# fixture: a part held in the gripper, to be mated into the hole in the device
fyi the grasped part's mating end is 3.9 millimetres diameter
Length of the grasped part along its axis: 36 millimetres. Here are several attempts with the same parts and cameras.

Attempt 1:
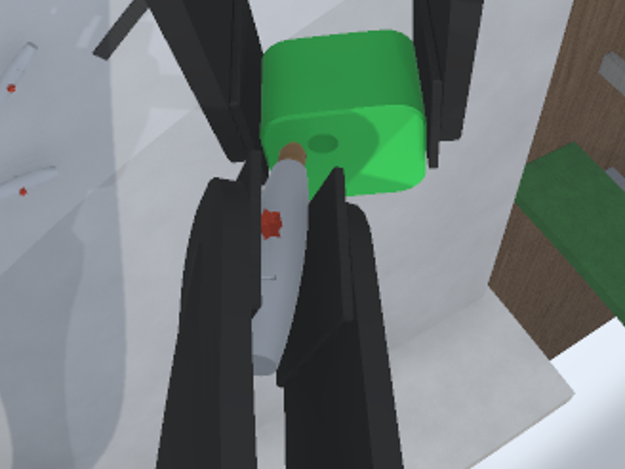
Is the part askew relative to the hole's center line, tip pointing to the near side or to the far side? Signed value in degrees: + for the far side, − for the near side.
9

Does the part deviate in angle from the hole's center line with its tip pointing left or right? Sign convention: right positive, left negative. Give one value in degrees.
8

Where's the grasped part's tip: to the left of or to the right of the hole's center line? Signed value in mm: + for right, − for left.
-4.1
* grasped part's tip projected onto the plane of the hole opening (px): (294, 146)

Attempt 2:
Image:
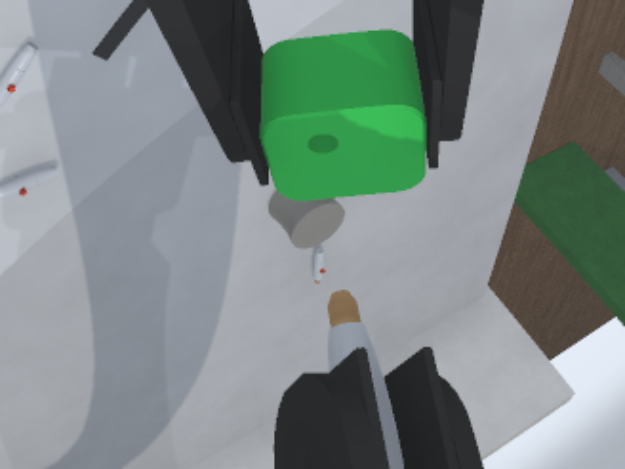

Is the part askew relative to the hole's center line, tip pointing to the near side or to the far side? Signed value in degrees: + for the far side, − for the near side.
-3

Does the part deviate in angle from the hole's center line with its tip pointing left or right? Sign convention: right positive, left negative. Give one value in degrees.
-6

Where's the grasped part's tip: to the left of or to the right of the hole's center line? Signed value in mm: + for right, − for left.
1.2

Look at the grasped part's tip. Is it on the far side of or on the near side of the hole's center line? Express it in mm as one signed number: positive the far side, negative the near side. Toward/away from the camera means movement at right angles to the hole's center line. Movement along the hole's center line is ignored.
1.9
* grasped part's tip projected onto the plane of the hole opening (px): (331, 151)

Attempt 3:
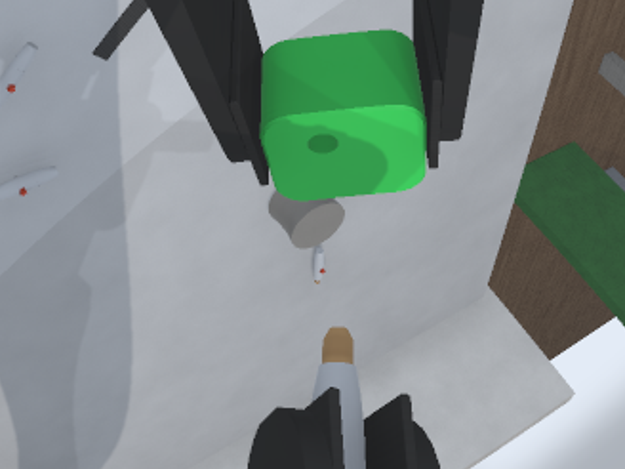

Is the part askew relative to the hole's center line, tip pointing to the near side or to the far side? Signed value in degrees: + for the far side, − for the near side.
-5

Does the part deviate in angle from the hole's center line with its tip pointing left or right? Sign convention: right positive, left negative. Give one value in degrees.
5

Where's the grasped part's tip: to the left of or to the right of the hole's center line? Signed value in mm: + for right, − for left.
0.7

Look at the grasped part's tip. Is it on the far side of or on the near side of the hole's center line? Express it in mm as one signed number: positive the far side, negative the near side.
2.1
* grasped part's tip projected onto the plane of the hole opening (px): (328, 152)

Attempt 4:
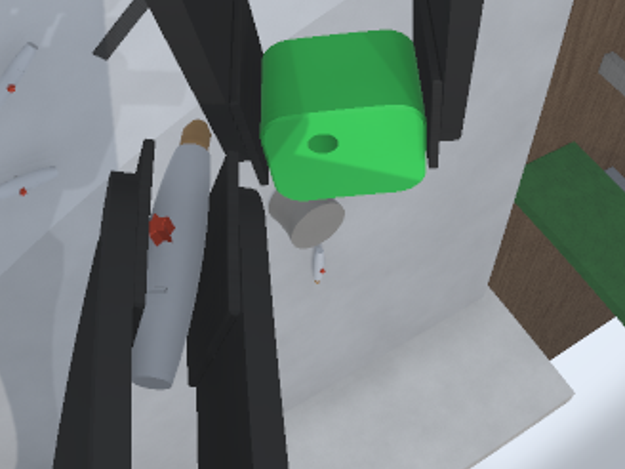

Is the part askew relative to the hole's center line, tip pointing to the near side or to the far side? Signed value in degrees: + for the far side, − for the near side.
-3

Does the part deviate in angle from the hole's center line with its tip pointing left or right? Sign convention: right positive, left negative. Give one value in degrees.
6

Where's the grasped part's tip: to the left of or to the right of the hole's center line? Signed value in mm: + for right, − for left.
-17.0

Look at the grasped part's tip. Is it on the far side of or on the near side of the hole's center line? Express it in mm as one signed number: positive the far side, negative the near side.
-6.1
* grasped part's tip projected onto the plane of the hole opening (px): (199, 115)

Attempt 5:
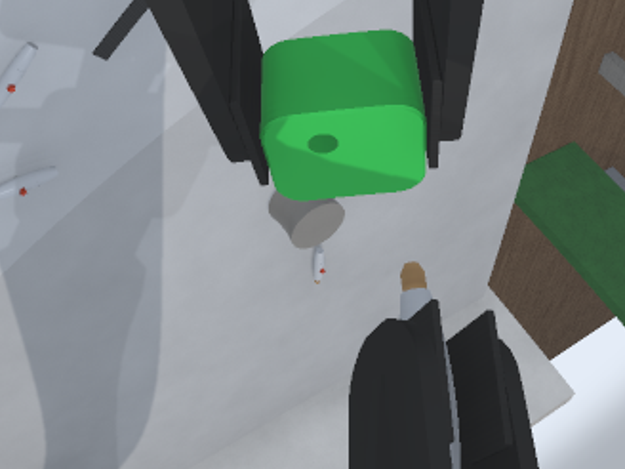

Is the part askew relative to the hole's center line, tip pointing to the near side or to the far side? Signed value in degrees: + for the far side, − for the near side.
-7

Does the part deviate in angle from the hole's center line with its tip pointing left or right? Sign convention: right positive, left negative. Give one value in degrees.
-2

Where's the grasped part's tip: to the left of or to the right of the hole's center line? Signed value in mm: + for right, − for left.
11.5

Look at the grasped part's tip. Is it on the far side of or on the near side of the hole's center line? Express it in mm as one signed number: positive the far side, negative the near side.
18.9
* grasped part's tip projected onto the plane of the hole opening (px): (404, 209)

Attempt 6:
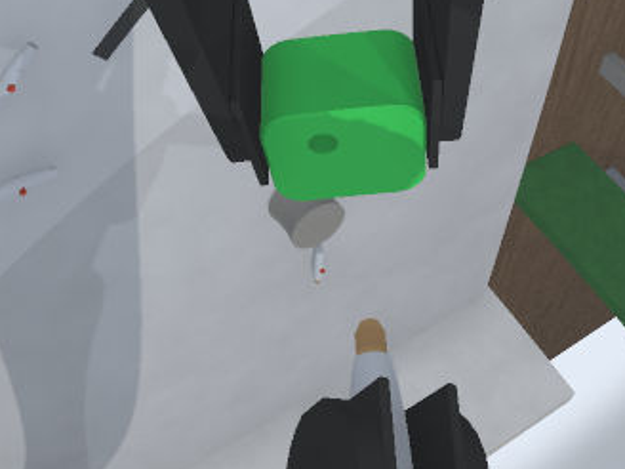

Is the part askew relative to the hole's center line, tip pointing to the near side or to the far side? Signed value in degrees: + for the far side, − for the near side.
0

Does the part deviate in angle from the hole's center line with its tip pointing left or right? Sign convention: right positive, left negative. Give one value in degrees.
0

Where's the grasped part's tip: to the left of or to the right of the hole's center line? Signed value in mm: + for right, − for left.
4.6

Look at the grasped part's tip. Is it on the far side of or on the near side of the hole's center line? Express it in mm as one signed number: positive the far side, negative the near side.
2.2
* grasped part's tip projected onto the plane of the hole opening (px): (355, 151)

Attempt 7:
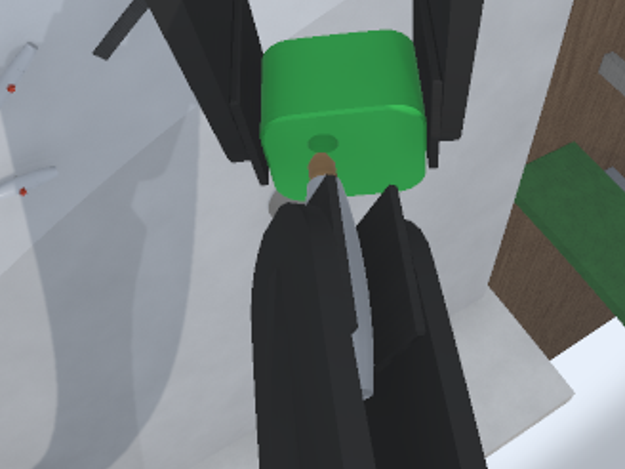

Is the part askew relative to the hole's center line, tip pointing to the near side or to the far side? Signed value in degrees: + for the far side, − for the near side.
0

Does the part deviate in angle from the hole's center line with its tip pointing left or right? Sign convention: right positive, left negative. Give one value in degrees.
-4

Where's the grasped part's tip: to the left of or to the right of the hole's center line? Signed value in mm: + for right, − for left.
-0.4

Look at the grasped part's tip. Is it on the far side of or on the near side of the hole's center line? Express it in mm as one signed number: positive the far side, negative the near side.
1.0
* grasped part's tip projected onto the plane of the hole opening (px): (320, 148)

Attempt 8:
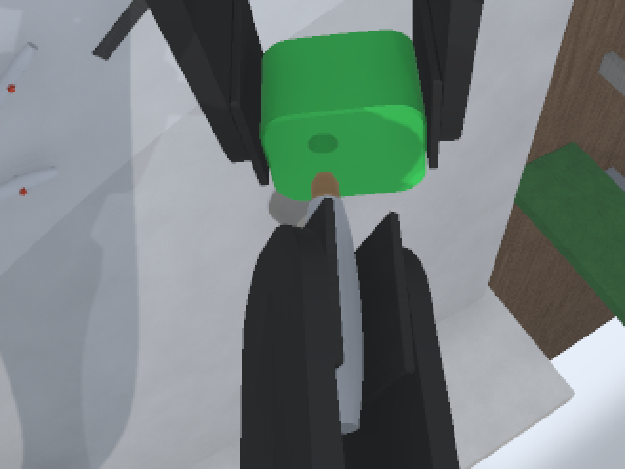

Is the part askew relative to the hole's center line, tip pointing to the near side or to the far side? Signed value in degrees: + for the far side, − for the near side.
0

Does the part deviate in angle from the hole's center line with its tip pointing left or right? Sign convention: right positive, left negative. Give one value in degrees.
0

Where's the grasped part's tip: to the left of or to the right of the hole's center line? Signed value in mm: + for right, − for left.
0.0

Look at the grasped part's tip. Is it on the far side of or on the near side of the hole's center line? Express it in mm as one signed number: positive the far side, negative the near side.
0.0
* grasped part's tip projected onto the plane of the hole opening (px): (323, 143)
